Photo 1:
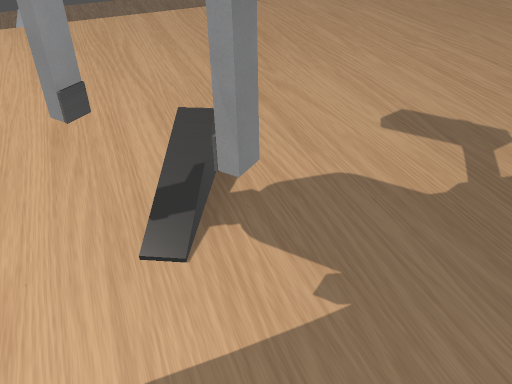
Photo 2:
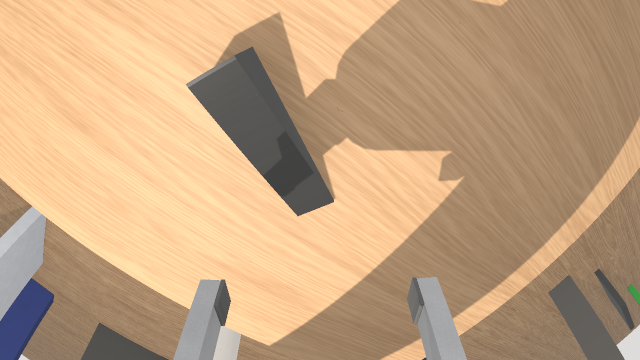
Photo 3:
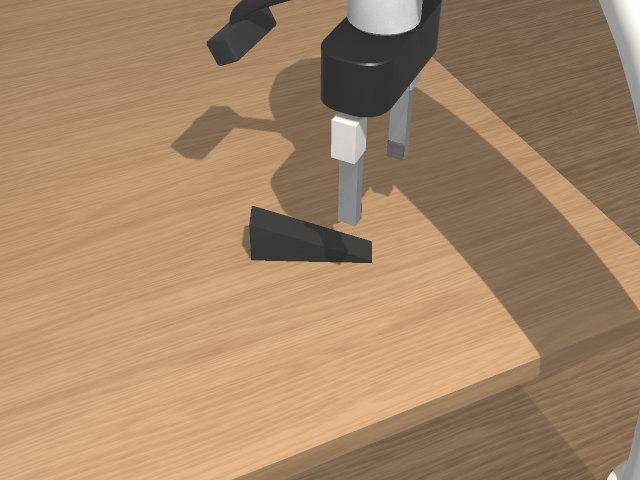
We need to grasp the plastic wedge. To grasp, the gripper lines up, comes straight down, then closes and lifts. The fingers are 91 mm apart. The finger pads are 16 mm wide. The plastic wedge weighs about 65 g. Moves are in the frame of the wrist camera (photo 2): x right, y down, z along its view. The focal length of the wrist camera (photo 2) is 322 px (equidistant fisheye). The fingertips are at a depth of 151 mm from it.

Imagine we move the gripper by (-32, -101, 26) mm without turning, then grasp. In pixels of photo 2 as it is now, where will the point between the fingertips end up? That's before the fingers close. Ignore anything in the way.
(261, 99)

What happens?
It's held firmly, and lifts cleanly.

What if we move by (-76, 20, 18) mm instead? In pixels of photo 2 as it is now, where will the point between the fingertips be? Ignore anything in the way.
(191, 306)

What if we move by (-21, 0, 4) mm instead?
(278, 288)

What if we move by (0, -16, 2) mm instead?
(318, 259)

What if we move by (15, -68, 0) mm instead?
(350, 151)

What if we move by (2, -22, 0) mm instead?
(323, 249)

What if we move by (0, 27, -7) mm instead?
(318, 346)

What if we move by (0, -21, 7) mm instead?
(318, 248)
